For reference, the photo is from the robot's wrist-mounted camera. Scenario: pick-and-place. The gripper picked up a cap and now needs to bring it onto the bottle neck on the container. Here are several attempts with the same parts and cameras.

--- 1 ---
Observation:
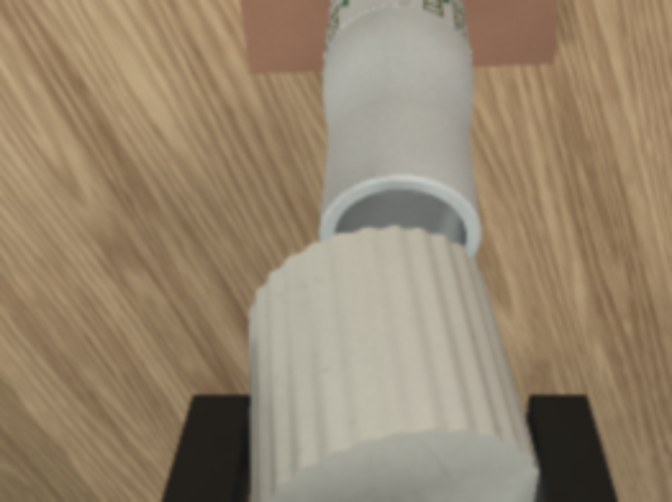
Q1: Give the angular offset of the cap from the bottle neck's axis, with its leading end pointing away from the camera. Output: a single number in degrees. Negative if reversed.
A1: -3
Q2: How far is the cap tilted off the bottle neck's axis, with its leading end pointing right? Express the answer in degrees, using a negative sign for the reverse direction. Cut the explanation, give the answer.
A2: -9

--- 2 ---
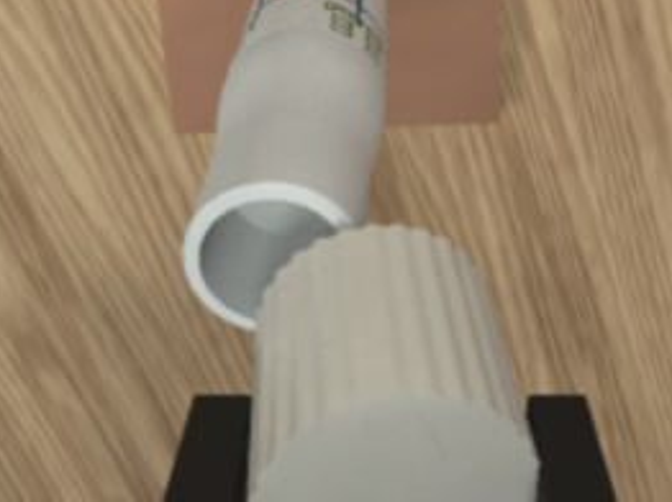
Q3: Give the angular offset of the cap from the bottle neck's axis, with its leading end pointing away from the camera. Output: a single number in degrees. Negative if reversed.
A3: -1
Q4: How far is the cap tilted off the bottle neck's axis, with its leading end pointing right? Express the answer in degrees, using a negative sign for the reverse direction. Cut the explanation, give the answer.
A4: -7

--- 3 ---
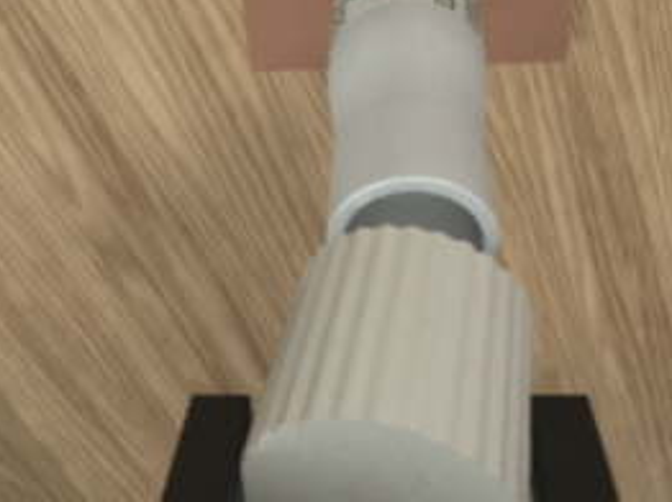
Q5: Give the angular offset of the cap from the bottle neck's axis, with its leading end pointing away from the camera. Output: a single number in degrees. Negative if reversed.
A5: 0
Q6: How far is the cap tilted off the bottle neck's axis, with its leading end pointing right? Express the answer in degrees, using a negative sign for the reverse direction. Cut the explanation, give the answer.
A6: 10

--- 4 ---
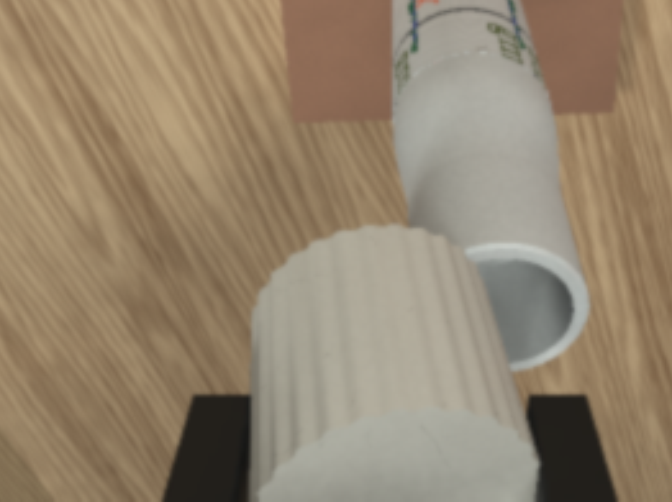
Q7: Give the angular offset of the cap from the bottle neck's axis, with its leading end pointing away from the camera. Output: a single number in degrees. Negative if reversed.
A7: -1
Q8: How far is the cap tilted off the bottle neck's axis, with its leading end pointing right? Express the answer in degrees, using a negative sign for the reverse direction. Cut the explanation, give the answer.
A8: -8

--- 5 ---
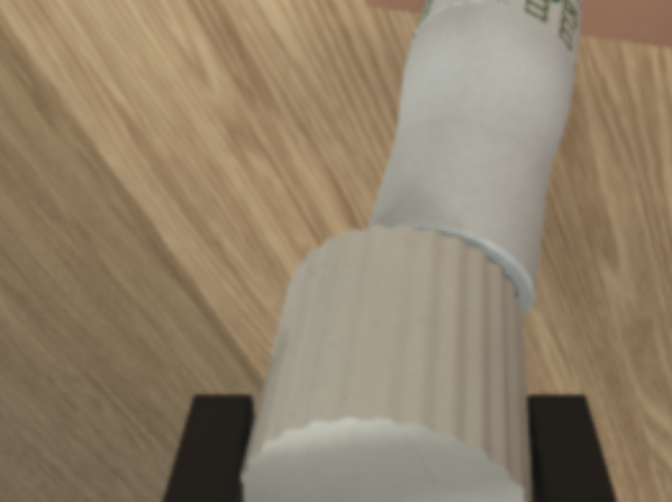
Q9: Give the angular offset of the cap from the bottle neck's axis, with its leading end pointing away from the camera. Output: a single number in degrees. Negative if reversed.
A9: 11
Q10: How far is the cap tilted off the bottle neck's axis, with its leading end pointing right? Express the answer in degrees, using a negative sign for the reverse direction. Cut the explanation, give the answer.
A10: -8

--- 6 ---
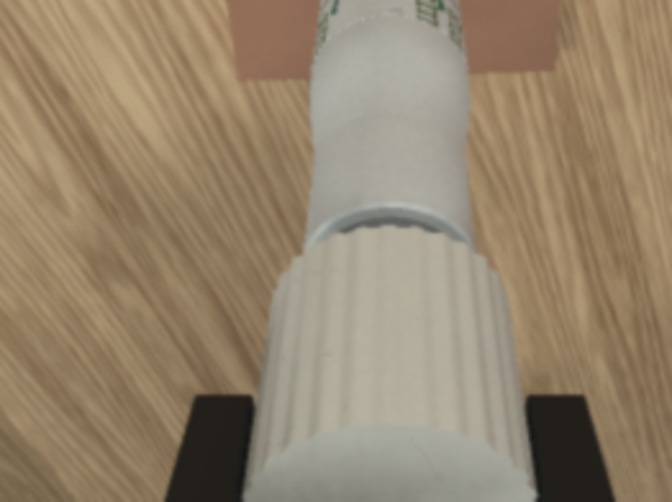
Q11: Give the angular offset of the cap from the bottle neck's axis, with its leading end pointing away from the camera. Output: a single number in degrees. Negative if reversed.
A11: 0
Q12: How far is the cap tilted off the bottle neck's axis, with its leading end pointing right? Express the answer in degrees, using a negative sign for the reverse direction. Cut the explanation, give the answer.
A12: 0

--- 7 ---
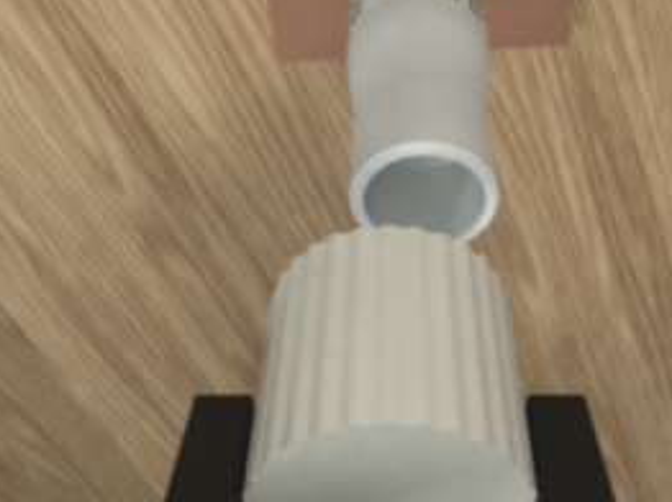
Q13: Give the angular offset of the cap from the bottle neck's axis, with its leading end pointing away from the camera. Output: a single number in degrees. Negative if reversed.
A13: 0
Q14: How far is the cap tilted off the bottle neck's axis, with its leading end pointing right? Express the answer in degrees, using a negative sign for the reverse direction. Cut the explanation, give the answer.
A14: 0

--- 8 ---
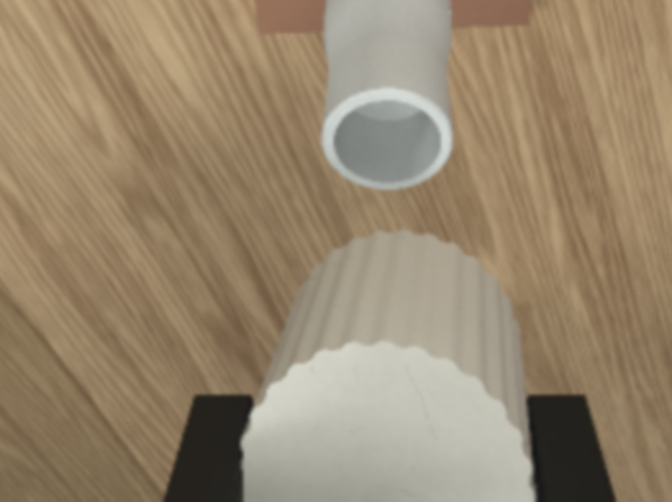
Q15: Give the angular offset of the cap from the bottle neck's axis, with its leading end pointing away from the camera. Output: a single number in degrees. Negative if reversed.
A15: 22
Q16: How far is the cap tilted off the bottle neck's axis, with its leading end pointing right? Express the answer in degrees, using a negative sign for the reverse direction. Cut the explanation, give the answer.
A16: 6
